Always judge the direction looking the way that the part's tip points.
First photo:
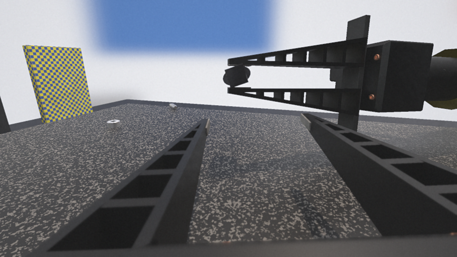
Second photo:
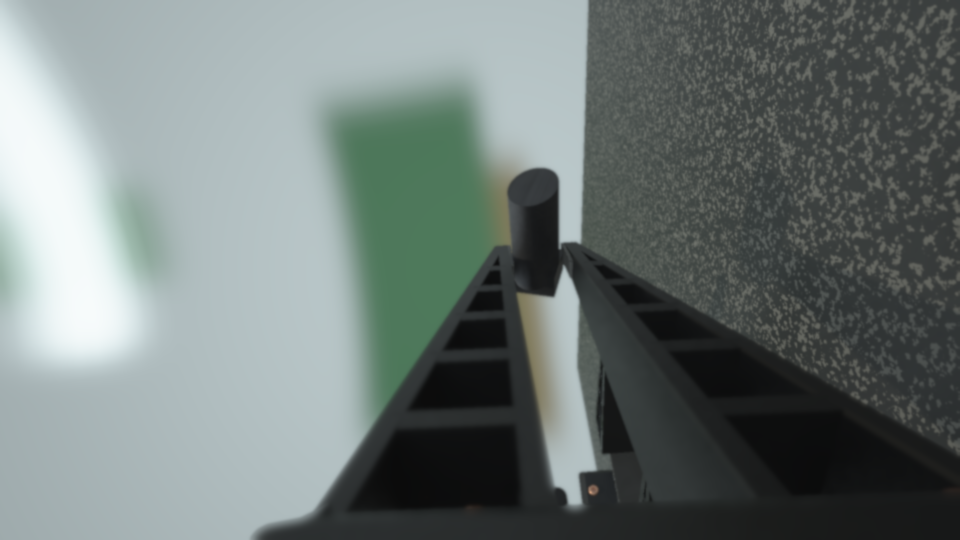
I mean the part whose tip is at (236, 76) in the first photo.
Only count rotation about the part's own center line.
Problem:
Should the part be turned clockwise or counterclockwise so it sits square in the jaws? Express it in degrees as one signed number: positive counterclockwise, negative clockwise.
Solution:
19.1
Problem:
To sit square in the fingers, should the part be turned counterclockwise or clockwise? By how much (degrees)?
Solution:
Counterclockwise, 19.1°
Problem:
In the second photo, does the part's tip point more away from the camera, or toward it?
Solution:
Away
